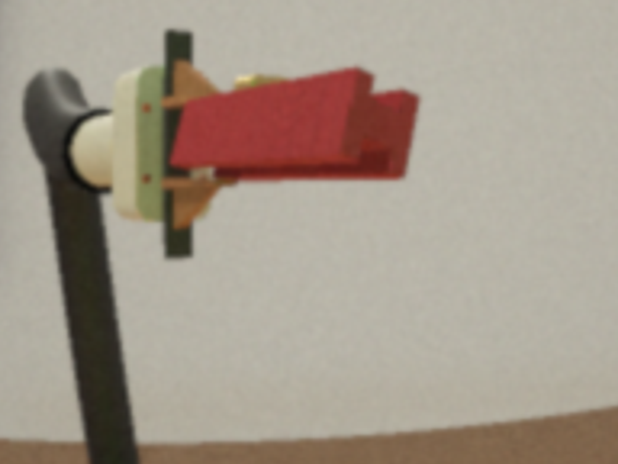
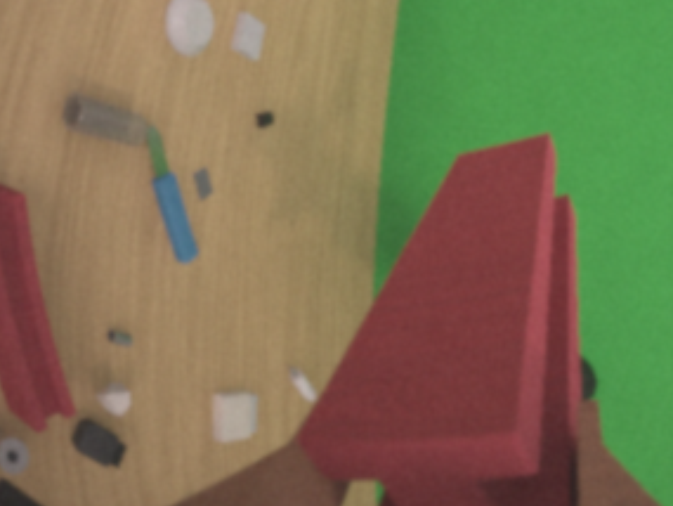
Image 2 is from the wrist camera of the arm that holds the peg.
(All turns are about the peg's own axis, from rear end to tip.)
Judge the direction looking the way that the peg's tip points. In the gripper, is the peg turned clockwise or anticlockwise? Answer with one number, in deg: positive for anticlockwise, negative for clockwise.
15

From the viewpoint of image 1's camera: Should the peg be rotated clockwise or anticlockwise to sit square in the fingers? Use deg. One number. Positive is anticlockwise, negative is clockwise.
15

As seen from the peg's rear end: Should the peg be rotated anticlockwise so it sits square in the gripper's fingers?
no

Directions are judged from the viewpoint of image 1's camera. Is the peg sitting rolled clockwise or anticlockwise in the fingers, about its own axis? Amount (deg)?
15 deg clockwise

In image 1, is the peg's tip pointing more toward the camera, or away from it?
toward
